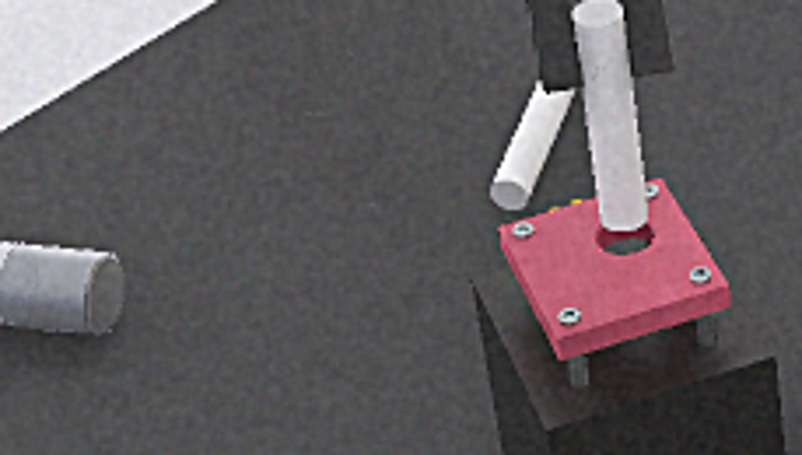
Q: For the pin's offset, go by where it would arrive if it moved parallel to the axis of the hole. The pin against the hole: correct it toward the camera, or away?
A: away

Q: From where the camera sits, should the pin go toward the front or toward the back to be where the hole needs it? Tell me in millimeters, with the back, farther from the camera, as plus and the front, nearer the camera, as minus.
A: +5.2 mm

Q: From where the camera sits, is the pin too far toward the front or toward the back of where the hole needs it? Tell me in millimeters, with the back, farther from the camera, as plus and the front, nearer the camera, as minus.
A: -5.2 mm
